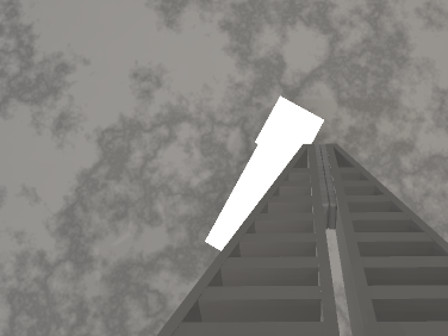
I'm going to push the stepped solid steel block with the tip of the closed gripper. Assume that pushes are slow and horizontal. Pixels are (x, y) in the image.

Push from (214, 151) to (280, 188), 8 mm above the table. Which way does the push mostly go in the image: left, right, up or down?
right

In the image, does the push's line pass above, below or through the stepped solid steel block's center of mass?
Below it

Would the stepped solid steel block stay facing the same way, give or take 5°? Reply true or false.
false
